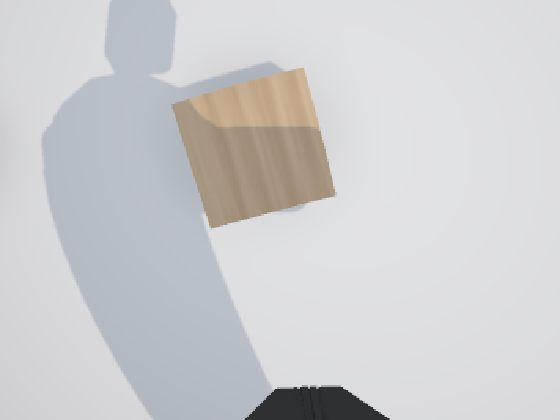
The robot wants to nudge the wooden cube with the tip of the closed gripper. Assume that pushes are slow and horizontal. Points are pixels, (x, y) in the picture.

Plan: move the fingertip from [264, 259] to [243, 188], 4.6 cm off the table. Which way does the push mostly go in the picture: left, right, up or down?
up

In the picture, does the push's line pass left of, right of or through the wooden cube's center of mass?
Left of it

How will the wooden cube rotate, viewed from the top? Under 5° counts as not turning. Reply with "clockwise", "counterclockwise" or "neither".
clockwise
